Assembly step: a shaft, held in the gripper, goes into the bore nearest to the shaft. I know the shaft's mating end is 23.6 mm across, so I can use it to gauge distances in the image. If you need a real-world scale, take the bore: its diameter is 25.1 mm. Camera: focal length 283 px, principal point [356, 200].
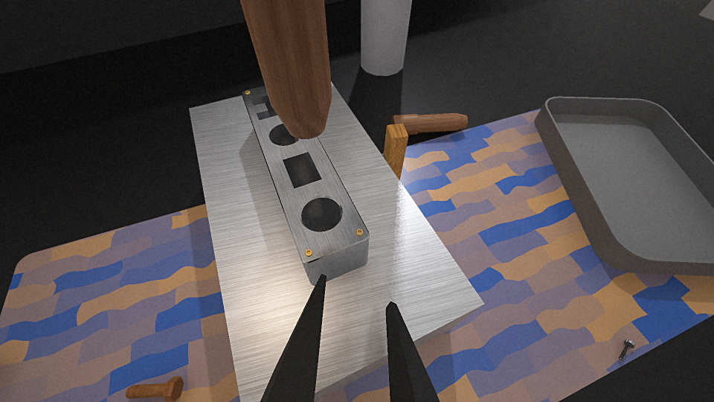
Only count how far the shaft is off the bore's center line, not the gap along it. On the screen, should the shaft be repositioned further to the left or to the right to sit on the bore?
It should be repositioned further to the left.
